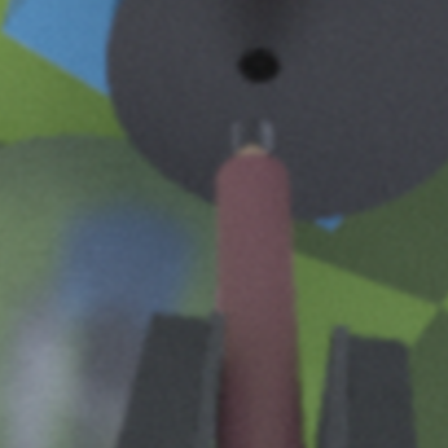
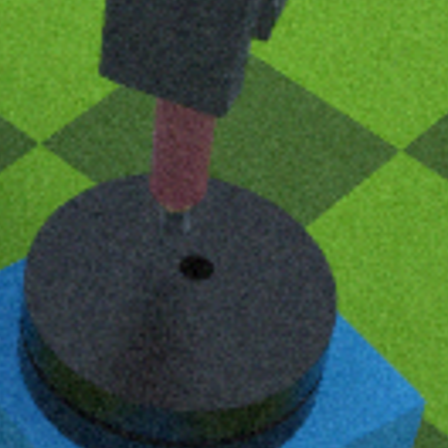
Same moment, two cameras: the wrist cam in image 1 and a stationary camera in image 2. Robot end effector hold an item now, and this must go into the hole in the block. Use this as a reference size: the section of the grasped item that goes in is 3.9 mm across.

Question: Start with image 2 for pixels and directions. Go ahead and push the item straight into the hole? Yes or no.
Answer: No. Swing the item's rear end 3° further from the camera, pivoting on its leading end. Shift the item 3.6 mm to the right and 1.2 mm nearer to the camera. Then slide it straight in.

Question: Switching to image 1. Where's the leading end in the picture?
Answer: (251, 130)

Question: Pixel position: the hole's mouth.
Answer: (259, 66)

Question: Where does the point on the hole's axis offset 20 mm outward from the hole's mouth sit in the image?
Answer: (252, 191)

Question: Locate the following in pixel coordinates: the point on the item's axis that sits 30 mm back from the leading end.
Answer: (257, 346)

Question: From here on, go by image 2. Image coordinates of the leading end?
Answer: (173, 225)

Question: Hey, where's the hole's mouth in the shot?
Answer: (196, 267)

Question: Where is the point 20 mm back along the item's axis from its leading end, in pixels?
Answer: (184, 120)

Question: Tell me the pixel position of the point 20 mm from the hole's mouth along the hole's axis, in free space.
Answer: (215, 160)

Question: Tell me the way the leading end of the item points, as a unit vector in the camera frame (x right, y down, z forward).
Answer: [0.04, 0.65, 0.75]

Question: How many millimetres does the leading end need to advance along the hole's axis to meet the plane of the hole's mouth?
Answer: 5.9 mm

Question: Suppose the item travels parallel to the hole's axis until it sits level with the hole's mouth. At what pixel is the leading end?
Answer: (168, 256)

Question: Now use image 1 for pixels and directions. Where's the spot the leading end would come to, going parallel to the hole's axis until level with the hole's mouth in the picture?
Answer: (253, 95)
